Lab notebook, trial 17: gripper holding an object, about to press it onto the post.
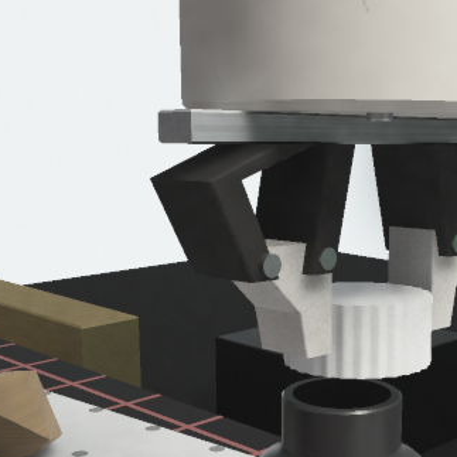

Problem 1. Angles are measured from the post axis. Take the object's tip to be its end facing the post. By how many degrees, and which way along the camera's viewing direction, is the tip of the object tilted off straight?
3° toward the camera
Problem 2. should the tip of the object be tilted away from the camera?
yes
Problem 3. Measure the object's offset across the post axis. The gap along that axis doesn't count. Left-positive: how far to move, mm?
3 mm
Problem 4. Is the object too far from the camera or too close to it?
Too far from the camera, by 3 mm.
